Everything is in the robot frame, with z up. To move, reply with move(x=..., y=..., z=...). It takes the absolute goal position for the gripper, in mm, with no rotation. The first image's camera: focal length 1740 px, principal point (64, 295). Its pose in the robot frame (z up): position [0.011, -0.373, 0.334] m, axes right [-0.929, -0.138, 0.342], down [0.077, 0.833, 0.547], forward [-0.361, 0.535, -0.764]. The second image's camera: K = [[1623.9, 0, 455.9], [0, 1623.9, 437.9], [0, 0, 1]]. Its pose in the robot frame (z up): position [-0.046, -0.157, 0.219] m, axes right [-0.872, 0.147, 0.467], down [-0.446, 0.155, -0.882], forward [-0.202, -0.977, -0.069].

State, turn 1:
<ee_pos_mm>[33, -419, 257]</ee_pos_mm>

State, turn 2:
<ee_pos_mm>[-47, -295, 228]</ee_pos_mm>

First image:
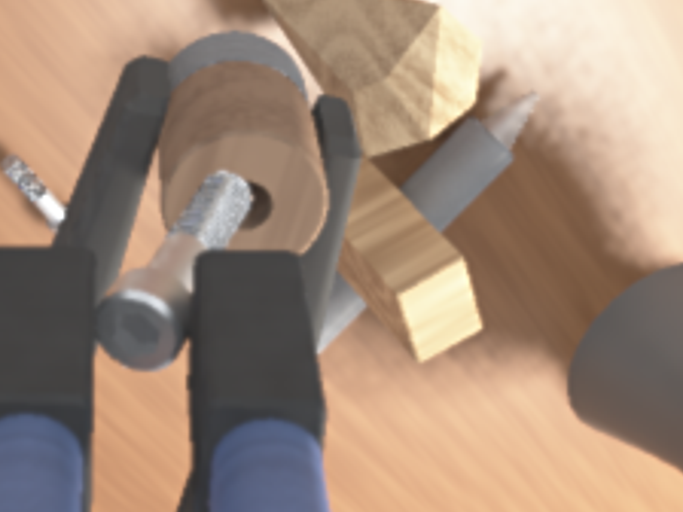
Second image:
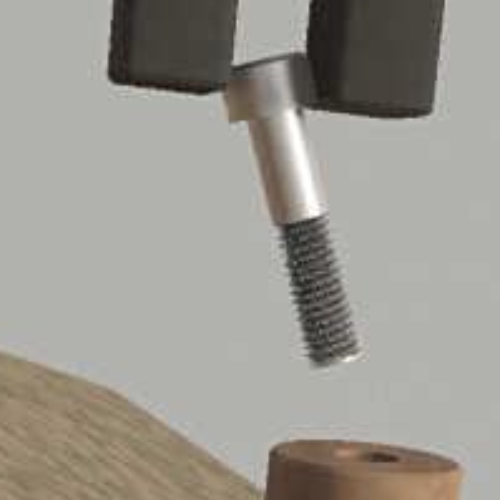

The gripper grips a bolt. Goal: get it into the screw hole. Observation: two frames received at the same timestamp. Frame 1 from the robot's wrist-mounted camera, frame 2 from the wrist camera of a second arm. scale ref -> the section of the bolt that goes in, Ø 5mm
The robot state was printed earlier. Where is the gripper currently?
[-47, -295, 228]
